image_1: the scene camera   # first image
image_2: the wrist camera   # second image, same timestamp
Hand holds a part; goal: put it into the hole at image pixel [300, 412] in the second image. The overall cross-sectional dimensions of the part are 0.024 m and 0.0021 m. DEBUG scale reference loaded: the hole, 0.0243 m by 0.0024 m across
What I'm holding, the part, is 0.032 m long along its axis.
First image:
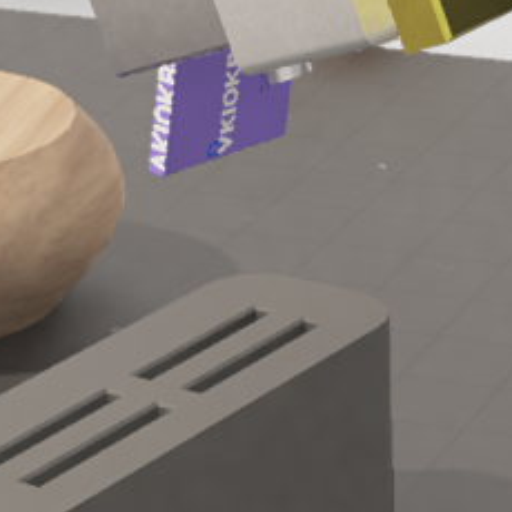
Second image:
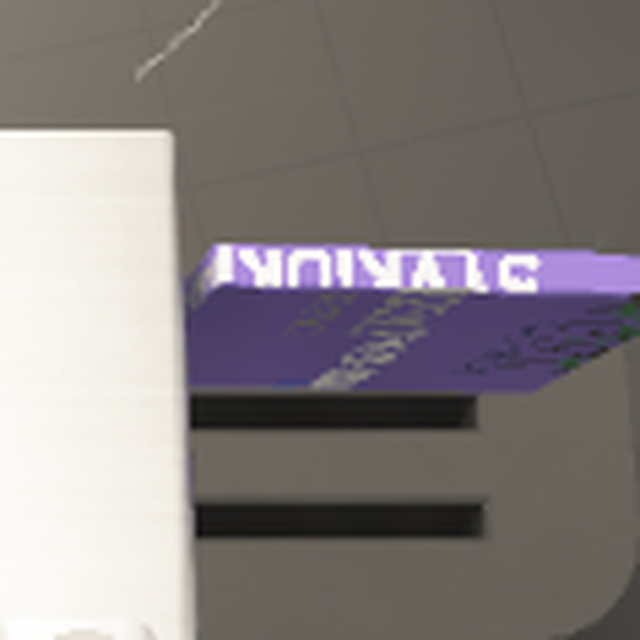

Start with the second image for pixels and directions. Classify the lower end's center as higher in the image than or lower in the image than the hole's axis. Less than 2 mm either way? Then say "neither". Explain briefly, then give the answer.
Lower end at [331, 372], hole at [300, 412]
Gap along the axis ≈ 24.9 mm
Pushed straight in, it lands at [295, 467]
Its miss has a component of 54.6 px toward the bottom of the picture
Scale that way ≈ 14.5 px/mm
Offset = 54.6 / 14.5 = 3.8 mm
Final answer: Lower
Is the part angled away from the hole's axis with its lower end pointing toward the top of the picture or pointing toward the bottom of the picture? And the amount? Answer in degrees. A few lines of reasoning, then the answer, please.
Lower end at [331, 372]
30 mm back along its center line: [452, 278]
If it were straight, that would be at [390, 214]
The difference has a component of 62.4 px toward the bottom of the picture
At about 19.61 px/mm, that's 62.4 / 19.61 = 3.2 mm
Its rear end leans asin(3.2 / 30) = 6° that way, so its lower end points toward the top of the picture
Final answer: Up, 6 deg
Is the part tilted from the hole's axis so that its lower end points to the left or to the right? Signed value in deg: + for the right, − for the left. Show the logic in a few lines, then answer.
Lower end at [331, 372]
30 mm back along its center line: [452, 278]
If it were straight, that would be at [390, 214]
The difference has a component of 58.7 px to the right
At about 20.42 px/mm, that's 58.7 / 20.42 = 2.9 mm
Its rear end leans asin(2.9 / 30) = 6° that way, so its lower end points to the left
Final answer: -6
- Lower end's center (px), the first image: [218, 154]
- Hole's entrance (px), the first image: [203, 341]
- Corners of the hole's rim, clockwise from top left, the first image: [133, 374], [255, 306], [271, 310], [149, 378]
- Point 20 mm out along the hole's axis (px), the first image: [197, 186]
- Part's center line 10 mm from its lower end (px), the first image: [227, 73]
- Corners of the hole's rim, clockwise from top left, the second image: [122, 395], [477, 395], [479, 429], [123, 429]
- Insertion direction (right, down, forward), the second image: [0.00, 0.39, 0.92]
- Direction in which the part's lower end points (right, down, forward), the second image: [-0.10, 0.29, 0.95]
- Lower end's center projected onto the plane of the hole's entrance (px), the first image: [226, 349]
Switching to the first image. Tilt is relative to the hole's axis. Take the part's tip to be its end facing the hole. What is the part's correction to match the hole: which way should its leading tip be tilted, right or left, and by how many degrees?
Right, 8 degrees
